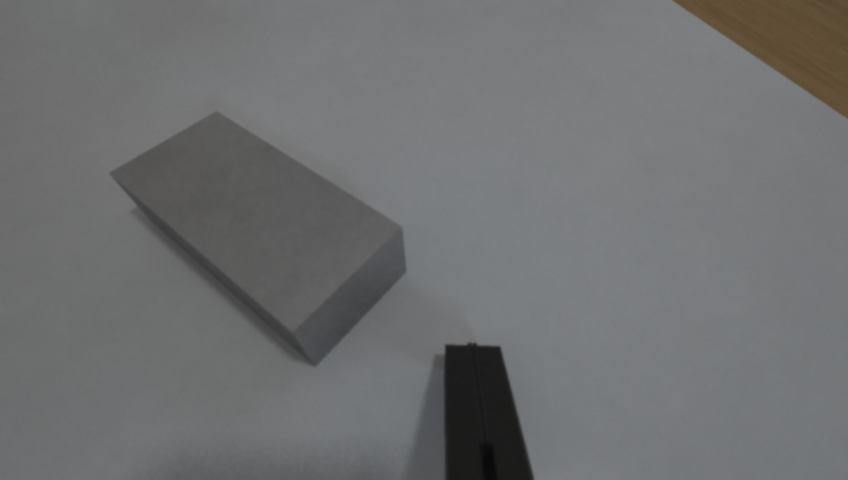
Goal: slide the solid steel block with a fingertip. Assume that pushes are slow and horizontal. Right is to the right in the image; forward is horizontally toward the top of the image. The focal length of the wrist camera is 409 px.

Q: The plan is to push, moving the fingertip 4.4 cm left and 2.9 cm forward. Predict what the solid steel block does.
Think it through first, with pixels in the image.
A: The push goes from [471, 358] to [334, 276].
In the image, it goes mostly left.
The center of mass is at [259, 222]. Projected to the push's height, it's at [266, 235].
The push's line passes through the center of mass.
Pushing left, through the center of mass, slides it with almost no turn.
Answer: It slides along with almost no turn.

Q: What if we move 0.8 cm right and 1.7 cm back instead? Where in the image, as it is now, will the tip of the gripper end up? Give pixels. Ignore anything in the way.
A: [504, 421]
